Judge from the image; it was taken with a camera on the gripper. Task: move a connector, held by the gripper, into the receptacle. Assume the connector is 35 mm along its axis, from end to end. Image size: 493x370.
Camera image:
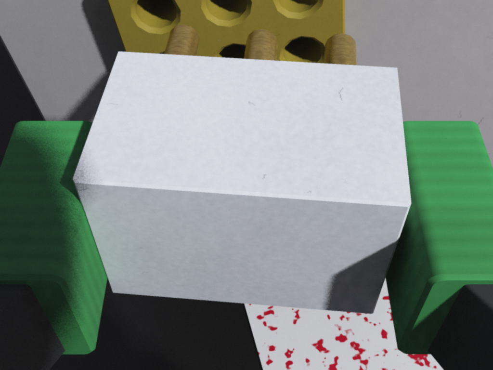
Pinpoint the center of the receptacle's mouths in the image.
(231, 35)
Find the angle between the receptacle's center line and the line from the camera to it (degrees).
36 degrees
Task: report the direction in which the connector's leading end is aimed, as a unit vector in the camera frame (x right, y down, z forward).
[0.09, -0.77, 0.63]
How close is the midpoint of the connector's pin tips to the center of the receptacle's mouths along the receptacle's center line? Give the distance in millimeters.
10.6 mm
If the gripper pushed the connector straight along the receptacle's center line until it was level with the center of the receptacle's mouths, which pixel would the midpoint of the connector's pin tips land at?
(260, 32)
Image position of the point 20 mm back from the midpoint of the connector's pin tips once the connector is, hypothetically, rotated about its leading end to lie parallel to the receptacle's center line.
(263, 165)
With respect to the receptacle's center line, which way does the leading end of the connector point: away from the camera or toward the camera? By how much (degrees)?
0 degrees
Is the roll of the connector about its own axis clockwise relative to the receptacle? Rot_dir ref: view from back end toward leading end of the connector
yes
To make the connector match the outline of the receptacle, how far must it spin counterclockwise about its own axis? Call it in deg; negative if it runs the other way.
7
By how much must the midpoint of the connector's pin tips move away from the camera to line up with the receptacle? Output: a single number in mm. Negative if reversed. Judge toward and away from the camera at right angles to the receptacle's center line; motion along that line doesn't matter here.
0.6
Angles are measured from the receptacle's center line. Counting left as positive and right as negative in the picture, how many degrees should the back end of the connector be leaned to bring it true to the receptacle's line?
-5°
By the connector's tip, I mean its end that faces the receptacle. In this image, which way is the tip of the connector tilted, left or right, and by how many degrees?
Right, 5 degrees
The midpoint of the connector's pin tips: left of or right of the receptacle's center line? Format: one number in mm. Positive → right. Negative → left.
4.9
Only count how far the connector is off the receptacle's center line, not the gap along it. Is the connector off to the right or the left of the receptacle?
It's off to the right.
